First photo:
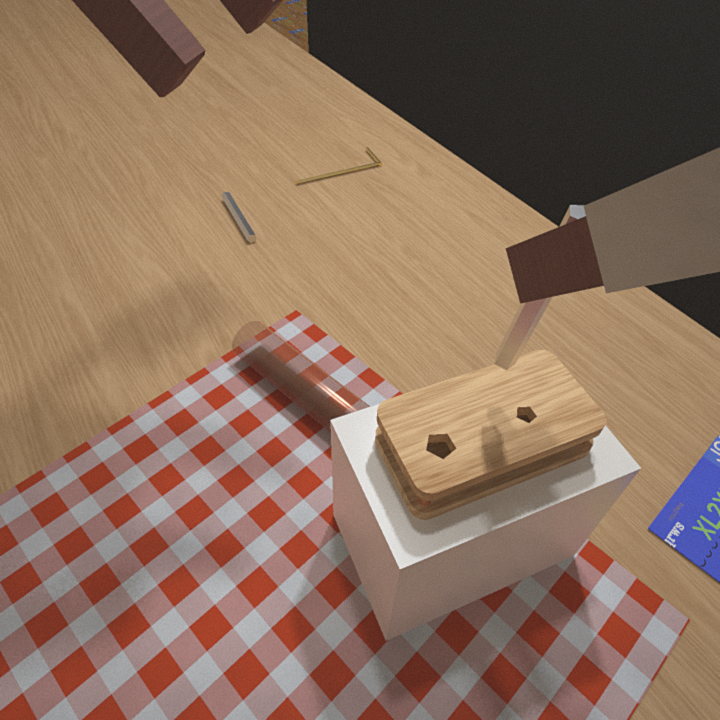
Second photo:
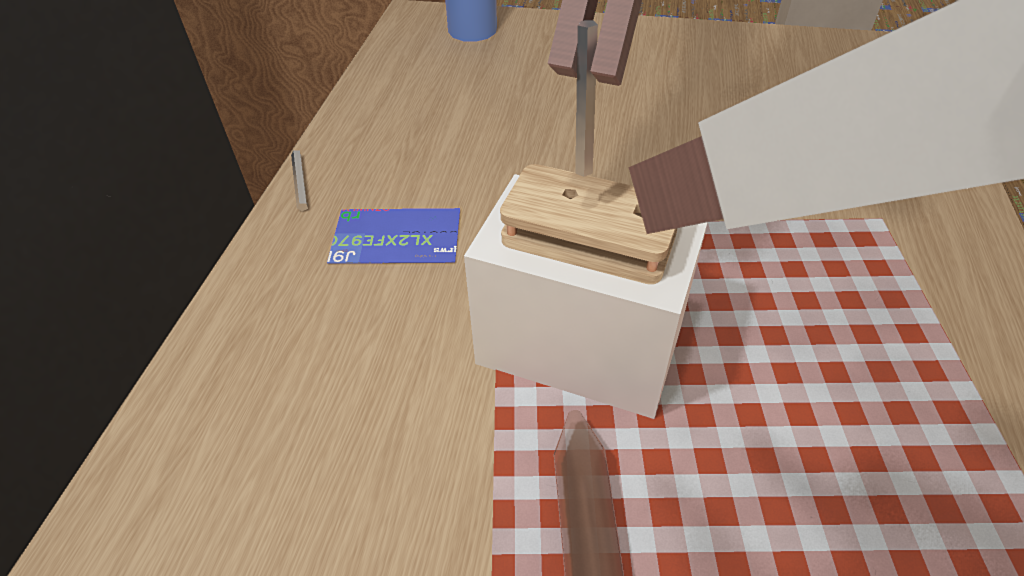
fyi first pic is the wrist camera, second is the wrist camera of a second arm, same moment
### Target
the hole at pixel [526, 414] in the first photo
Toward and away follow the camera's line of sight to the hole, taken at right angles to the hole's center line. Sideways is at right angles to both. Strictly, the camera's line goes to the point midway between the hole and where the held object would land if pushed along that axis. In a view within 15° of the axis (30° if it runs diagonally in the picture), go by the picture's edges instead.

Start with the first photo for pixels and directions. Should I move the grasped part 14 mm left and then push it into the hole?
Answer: No. That move goes the wrong way. Swing the grasped part's rear end 7 degrees left, pivoting on its tip. Move the grasped part 14 mm right. Then guide it straight in.
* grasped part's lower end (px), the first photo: (504, 361)
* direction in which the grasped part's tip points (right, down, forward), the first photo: [-0.12, 0.60, 0.79]
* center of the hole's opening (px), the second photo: (570, 193)
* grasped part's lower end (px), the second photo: (583, 172)
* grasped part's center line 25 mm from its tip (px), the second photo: (585, 121)
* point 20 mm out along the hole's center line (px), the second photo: (572, 160)
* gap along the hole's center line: 23 mm
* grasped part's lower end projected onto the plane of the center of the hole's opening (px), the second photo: (581, 211)
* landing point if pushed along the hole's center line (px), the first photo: (491, 400)

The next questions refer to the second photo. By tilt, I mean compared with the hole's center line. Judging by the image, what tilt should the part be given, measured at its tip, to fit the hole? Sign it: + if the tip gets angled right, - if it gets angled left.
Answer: -2°

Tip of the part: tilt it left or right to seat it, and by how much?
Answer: Left by 2°
